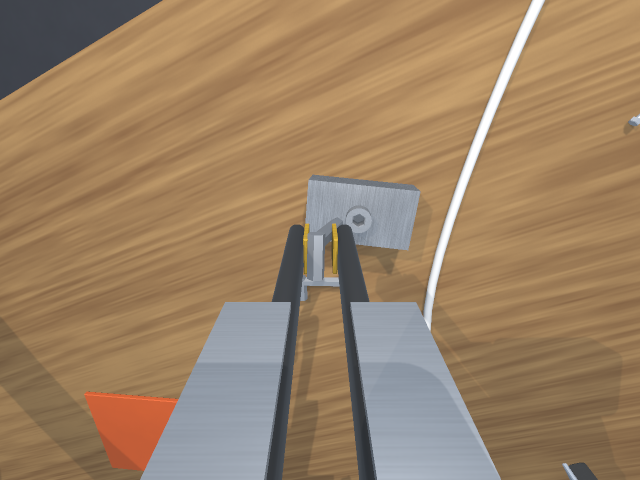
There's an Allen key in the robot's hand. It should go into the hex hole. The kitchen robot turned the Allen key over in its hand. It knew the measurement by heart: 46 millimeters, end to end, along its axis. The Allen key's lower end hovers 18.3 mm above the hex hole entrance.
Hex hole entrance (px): (358, 220)
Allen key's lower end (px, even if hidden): (337, 223)
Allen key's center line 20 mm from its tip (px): (328, 231)
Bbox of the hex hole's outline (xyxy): [352, 215, 364, 226]
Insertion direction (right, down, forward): [0.10, -0.35, 0.93]
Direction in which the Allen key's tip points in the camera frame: [0.25, -0.23, 0.94]
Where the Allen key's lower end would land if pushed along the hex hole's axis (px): (338, 214)

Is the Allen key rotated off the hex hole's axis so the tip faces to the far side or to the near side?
Far side

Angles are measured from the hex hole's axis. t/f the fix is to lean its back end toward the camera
false

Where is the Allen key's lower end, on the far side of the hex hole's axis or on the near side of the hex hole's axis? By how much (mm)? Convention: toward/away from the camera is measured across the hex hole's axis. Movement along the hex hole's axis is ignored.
3.8 mm to the near side

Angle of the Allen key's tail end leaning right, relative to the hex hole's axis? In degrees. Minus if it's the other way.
-9

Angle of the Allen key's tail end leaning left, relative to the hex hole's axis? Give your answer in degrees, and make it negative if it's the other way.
9

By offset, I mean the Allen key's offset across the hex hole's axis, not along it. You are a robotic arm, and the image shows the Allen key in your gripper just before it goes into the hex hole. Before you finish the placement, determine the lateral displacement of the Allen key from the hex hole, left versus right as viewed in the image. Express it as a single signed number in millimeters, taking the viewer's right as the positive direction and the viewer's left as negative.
-11.8 mm

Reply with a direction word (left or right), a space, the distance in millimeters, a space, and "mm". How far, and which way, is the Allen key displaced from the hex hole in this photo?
left 11.8 mm
